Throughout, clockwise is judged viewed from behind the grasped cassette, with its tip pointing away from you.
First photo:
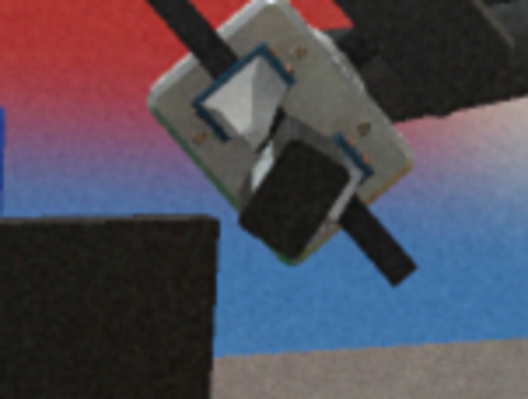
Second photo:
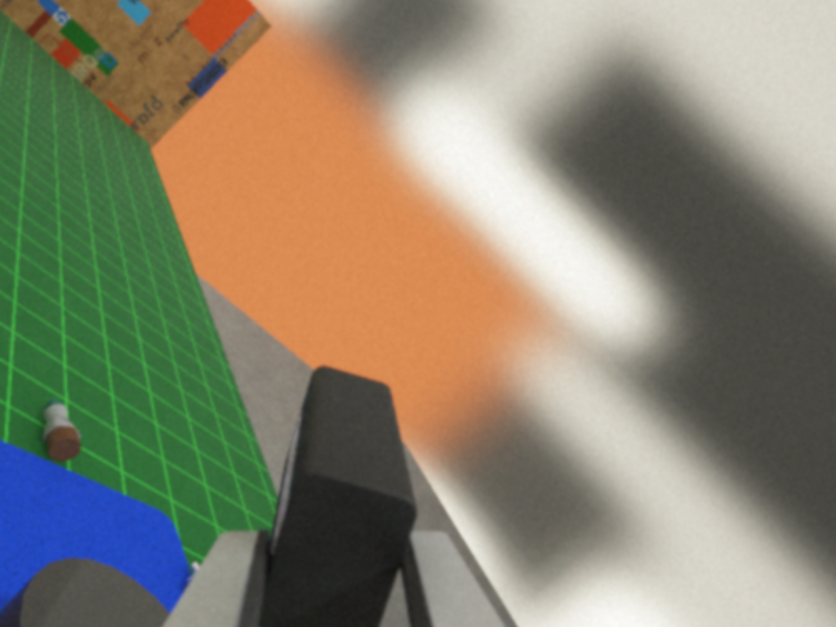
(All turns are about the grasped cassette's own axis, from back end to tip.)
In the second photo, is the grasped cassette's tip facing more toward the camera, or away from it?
away
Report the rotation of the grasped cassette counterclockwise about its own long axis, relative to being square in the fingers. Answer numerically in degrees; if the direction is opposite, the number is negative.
-16.6
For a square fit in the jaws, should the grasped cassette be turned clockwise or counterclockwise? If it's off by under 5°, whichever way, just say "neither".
counterclockwise
